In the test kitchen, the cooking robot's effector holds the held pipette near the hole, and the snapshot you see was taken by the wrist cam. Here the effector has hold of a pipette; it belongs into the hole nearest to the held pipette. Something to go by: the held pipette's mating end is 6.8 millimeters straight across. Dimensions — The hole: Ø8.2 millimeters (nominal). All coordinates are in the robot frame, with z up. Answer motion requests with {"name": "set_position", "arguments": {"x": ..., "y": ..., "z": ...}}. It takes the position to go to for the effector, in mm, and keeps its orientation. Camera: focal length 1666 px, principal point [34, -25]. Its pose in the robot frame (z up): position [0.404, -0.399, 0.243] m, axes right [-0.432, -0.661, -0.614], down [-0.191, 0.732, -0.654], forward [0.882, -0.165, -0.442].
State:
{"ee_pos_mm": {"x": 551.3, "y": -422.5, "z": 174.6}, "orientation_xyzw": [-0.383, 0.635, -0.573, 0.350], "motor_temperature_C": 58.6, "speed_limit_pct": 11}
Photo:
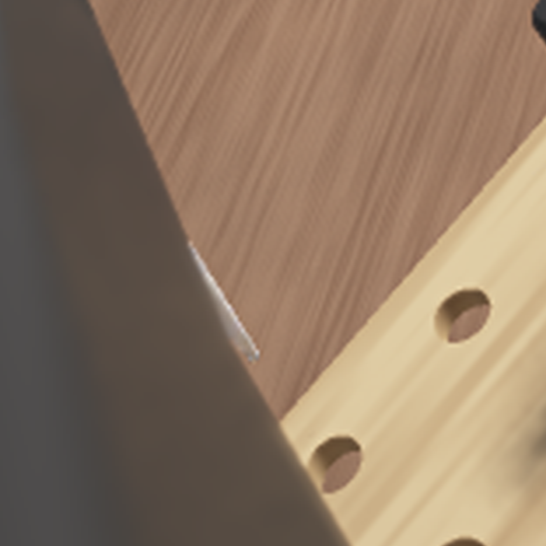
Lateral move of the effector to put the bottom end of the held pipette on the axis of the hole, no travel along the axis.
{"name": "set_position", "arguments": {"x": 553.8, "y": -420.3, "z": 174.6}}
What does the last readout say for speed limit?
11%
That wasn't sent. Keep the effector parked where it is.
{"name": "set_position", "arguments": {"x": 551.3, "y": -422.5, "z": 174.6}}
